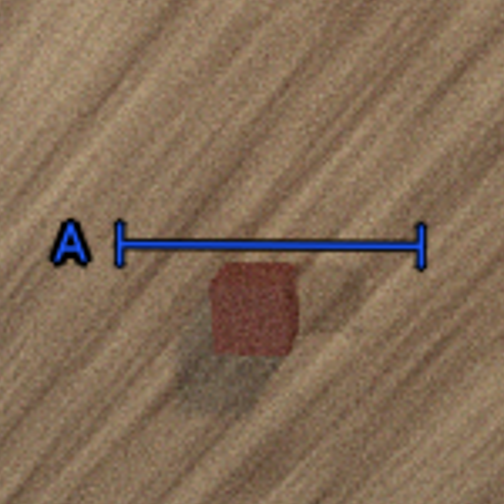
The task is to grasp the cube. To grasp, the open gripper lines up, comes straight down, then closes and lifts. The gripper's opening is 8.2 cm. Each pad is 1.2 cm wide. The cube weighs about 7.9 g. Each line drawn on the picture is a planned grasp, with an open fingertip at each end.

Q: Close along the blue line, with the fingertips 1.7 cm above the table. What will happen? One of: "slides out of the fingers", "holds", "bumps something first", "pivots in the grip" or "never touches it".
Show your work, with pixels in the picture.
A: Open fingertips: [119, 244] and [421, 246]
Way in: clear.
Between the pads: nothing. They close 0.4 cm to the side of it.
Answer: never touches it
